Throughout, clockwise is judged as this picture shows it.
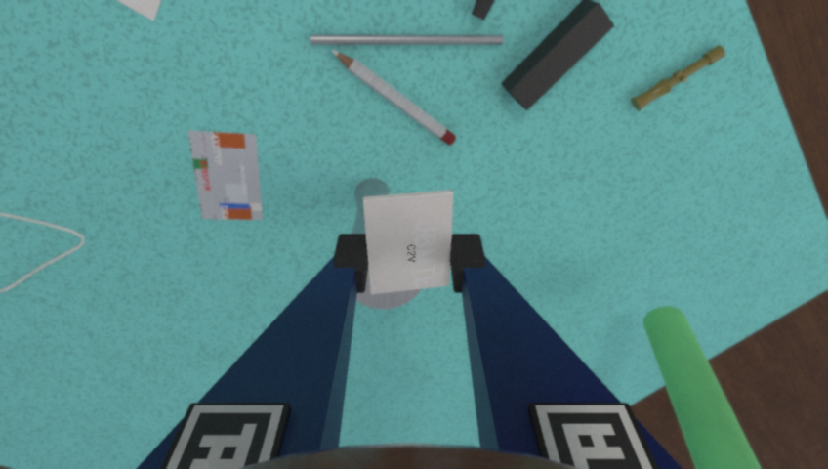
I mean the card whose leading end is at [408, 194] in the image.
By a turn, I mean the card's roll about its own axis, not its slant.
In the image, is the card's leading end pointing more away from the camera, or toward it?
Toward

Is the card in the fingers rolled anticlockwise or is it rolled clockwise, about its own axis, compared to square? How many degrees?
9° anticlockwise

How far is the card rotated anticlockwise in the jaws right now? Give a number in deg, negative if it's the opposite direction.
+9
